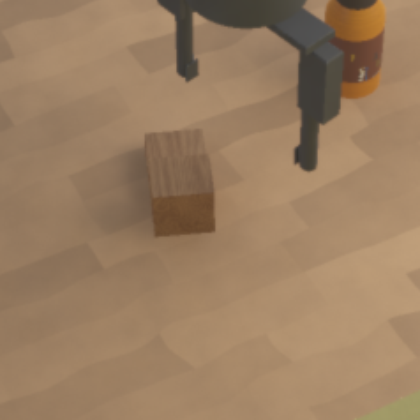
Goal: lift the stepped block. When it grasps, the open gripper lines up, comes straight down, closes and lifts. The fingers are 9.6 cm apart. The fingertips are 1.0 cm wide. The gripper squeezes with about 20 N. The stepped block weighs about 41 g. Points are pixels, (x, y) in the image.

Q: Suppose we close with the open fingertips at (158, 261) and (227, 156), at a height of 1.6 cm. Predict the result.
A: It's held firmly, and lifts cleanly.
